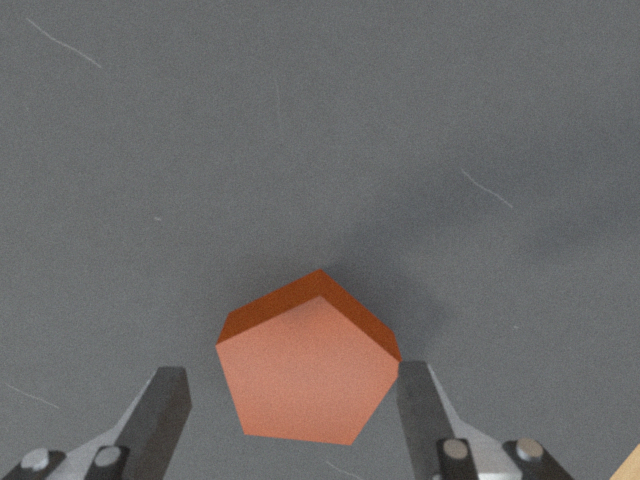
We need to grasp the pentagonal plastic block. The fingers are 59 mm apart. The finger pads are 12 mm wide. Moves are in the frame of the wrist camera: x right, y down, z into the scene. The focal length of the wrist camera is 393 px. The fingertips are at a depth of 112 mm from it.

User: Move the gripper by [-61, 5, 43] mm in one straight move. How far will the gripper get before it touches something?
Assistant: About 57 mm

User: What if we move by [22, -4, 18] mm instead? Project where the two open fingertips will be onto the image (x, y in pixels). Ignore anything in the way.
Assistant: [274, 353] and [453, 349]

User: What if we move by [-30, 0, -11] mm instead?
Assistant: [60, 402] and [289, 397]

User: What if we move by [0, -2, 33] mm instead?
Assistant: [219, 348] and [379, 344]

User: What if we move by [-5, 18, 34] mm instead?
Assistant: [206, 401] and [364, 398]

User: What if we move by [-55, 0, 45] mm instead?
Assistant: [90, 344] and [237, 341]

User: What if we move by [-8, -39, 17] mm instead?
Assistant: [182, 248] and [361, 243]
